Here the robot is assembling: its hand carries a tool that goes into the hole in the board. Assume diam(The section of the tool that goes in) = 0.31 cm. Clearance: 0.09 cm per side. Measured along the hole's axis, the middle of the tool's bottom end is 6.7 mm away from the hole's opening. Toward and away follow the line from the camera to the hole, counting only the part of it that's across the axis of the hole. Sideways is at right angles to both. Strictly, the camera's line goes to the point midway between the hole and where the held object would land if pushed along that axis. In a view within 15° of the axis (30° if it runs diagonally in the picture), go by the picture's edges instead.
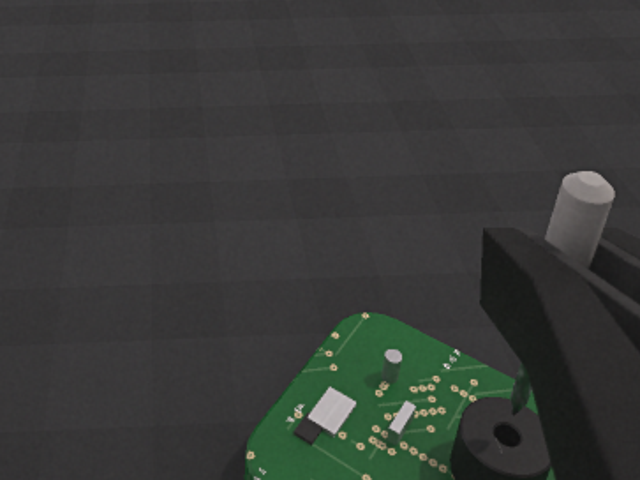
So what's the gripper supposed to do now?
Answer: It's lined up and straight, so slide it straight in.
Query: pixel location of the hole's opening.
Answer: (507, 434)
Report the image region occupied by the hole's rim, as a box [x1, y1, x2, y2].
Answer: [494, 423, 520, 445]
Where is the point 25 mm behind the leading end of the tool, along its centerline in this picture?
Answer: (543, 324)
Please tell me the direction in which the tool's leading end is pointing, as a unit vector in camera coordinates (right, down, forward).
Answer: [0.00, 0.85, 0.53]
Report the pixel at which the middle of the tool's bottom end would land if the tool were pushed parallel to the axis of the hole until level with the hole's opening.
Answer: (506, 436)
